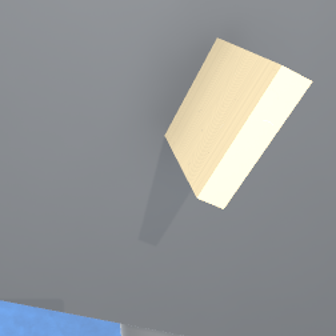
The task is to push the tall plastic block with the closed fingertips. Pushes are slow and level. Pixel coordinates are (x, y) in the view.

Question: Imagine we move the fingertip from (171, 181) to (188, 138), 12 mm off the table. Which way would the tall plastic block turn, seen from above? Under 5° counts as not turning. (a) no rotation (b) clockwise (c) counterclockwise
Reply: a
